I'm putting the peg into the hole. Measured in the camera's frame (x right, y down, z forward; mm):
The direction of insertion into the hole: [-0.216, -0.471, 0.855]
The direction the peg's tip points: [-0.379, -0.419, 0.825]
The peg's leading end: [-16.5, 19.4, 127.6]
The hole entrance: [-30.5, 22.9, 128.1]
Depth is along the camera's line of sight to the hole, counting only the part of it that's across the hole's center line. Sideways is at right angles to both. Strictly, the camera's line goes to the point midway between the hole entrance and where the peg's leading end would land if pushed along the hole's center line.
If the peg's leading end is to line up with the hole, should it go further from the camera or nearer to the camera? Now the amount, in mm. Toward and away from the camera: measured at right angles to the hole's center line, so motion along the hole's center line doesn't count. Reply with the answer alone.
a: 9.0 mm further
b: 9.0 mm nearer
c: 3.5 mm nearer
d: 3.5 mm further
d
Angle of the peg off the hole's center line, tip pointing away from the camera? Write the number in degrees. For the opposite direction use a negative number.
2
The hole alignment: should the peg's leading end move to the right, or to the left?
left
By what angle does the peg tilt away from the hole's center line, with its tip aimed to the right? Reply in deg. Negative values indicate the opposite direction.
-10
